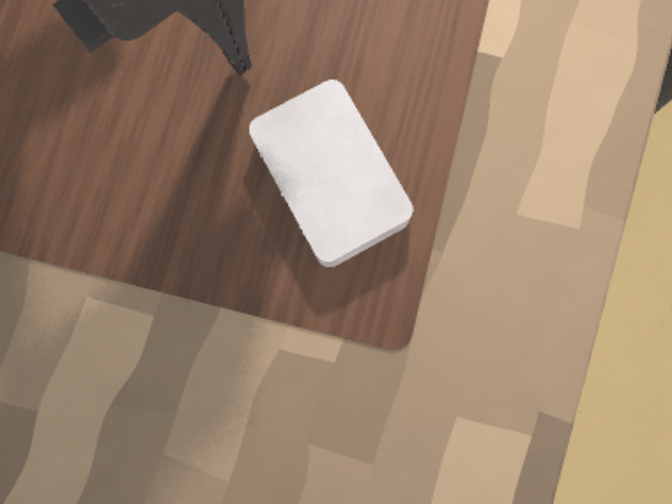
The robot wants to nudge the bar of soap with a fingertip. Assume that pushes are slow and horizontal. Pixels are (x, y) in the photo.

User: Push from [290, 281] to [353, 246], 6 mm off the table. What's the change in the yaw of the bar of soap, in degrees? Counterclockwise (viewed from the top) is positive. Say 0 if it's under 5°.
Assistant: 20
